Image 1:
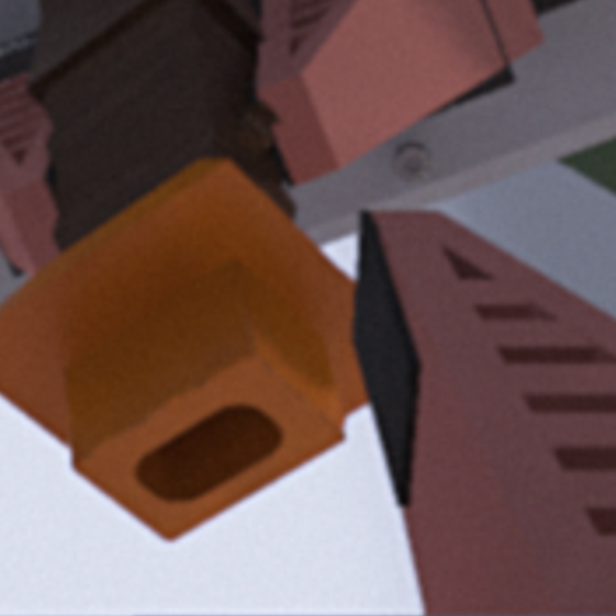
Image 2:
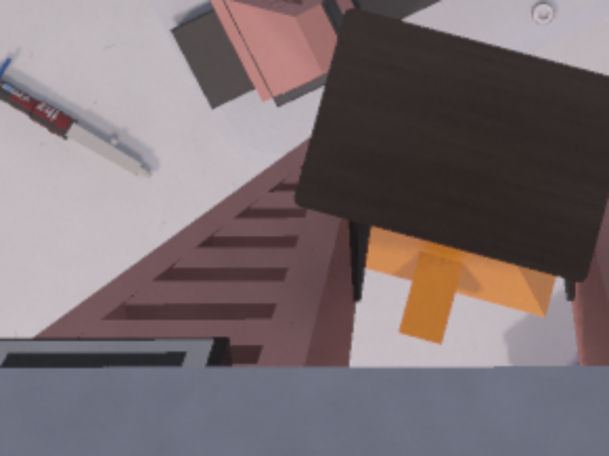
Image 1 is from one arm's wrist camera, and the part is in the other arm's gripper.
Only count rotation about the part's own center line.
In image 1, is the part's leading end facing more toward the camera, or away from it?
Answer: toward
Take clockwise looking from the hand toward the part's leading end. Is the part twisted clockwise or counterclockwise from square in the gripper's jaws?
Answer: clockwise
